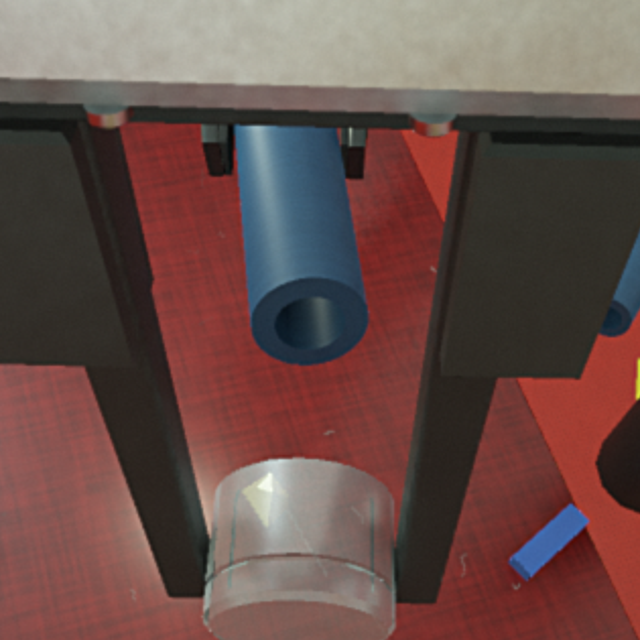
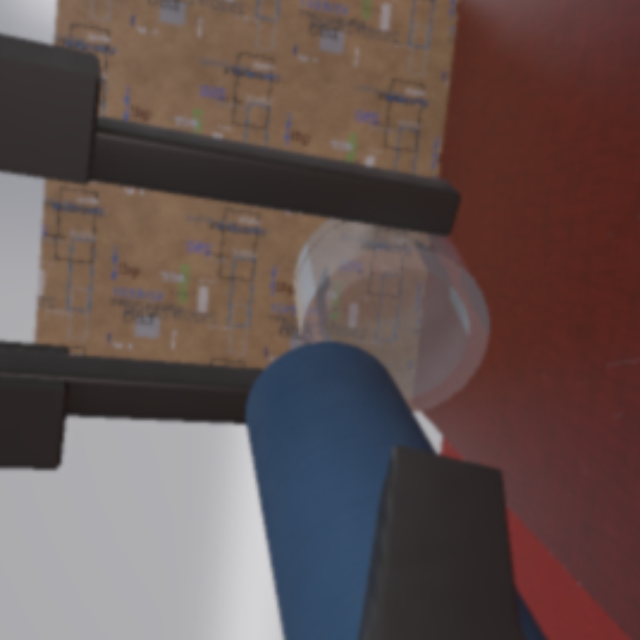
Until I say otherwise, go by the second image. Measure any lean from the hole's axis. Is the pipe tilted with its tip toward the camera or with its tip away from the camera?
It's tilted 6° with its tip away from the camera.
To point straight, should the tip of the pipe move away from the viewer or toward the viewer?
toward
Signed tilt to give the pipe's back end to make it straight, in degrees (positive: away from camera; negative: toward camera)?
+6°
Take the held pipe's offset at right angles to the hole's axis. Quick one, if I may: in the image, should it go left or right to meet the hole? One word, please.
right
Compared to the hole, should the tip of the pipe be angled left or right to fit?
Right.
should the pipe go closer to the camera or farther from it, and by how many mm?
farther from the camera, 8.7 mm
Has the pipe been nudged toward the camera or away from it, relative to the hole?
Toward it
